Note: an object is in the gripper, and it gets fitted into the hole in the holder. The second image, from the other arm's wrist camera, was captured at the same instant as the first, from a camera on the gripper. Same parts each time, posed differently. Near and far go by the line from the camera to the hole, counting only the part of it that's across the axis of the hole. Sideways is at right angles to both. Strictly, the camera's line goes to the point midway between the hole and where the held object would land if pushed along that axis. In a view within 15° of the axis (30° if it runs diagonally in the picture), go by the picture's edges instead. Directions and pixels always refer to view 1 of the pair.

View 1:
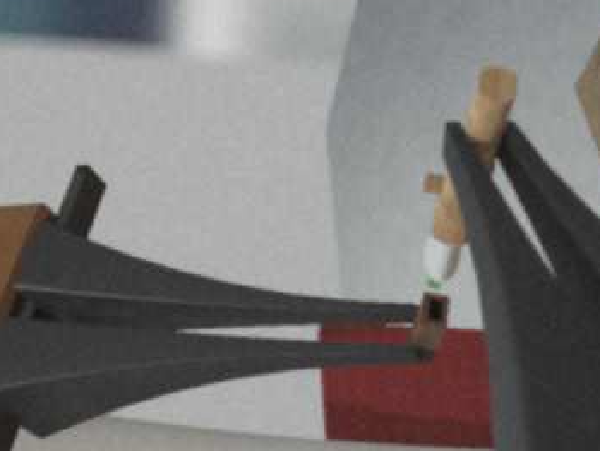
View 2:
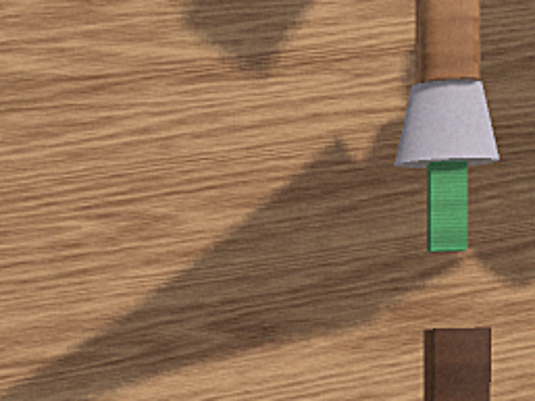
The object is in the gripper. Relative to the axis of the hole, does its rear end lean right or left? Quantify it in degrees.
Left, 0.8 degrees
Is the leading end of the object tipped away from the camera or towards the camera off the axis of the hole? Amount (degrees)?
Towards, 0.3 degrees
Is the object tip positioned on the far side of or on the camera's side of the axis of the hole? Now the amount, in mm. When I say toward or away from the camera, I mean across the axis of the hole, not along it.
Far side, 2 mm
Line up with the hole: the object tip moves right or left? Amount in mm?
Right, 3 mm
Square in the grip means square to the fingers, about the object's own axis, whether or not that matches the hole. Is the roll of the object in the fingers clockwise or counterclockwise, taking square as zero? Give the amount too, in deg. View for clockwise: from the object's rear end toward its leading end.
Clockwise, 15.0 degrees
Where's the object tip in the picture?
(434, 278)
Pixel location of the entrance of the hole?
(435, 309)

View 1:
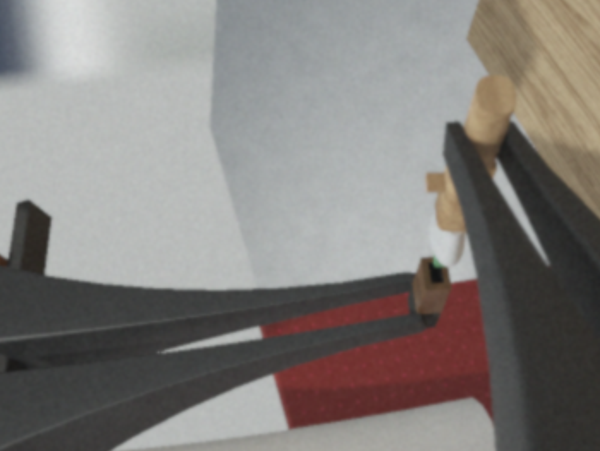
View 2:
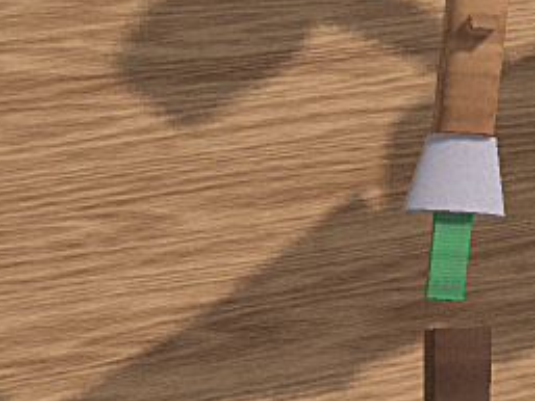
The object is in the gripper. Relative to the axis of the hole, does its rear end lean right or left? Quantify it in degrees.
Left, 0.3 degrees
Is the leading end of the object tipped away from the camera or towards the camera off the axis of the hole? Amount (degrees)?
Away, 6.2 degrees
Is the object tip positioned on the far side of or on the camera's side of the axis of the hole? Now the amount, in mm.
Far side, 2 mm
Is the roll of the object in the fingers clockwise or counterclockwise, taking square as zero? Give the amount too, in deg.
Clockwise, 3.4 degrees
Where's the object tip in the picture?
(439, 256)
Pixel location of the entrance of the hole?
(436, 272)
